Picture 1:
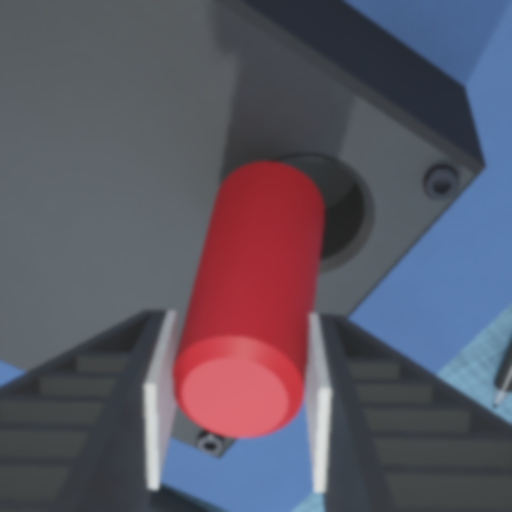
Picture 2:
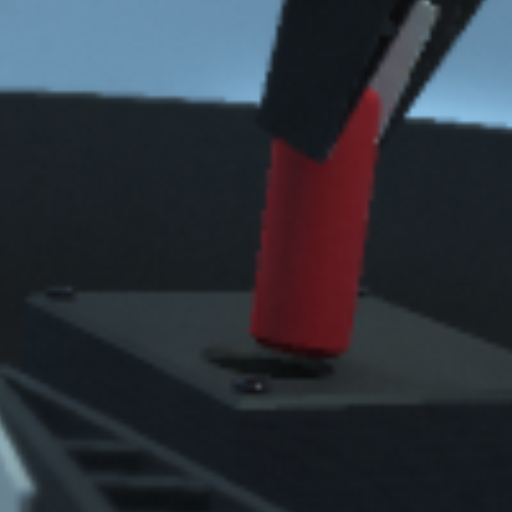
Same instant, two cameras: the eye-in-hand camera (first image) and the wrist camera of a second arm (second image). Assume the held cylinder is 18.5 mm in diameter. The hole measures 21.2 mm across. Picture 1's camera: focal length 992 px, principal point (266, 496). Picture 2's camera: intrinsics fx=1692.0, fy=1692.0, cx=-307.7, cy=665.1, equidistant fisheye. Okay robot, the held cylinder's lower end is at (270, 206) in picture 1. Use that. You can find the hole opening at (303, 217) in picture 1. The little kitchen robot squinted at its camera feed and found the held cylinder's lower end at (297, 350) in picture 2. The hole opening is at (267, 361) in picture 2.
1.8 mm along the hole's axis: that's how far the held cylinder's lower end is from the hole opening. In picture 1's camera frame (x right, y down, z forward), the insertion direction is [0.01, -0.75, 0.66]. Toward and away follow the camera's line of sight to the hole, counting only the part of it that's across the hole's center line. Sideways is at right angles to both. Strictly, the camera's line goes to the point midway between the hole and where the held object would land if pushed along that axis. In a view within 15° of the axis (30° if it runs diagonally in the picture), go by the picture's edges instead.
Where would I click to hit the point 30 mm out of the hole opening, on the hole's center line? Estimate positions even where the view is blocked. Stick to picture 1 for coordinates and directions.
(307, 328)
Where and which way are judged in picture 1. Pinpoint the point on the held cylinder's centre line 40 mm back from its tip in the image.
(242, 358)
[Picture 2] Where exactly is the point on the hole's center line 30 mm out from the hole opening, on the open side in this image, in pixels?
(281, 194)
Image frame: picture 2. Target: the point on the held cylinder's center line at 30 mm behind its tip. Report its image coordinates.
(320, 185)
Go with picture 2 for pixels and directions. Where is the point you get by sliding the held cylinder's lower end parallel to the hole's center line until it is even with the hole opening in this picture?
(296, 360)
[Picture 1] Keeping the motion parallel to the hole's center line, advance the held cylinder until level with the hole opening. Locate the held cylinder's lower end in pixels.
(270, 200)
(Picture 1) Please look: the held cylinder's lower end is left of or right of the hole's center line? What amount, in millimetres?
left, 6 mm
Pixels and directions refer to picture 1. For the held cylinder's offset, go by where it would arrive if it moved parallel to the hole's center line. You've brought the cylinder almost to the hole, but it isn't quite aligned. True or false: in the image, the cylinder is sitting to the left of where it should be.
True
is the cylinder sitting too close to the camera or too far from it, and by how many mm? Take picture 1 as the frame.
too close to the camera, 4 mm
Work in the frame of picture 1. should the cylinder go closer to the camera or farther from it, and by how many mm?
farther from the camera, 4 mm
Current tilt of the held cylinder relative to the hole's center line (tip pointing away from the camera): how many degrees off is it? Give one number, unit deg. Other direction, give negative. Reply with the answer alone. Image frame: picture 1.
1
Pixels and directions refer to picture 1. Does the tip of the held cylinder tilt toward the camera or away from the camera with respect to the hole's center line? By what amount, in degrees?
away, 1 deg
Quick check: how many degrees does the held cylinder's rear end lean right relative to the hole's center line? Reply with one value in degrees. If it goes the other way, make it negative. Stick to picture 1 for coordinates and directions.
-5
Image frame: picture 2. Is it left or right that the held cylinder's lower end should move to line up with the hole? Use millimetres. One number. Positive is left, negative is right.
5
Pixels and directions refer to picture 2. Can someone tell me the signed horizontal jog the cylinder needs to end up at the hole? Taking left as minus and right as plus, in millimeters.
-5 mm
